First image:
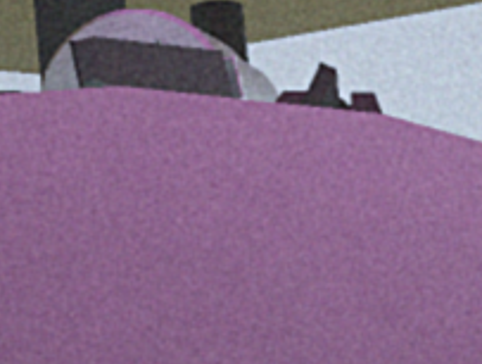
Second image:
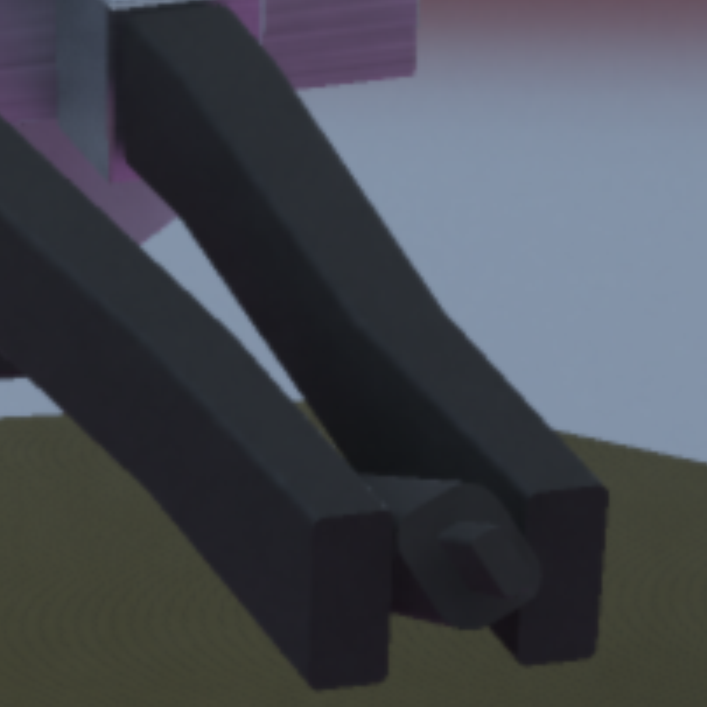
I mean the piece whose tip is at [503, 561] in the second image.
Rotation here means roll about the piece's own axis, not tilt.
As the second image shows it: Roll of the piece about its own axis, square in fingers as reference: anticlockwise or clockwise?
Anticlockwise
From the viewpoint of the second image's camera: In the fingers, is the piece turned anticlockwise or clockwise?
Anticlockwise
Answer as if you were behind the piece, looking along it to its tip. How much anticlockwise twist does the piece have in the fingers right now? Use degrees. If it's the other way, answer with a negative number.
-22
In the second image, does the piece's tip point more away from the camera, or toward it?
Toward
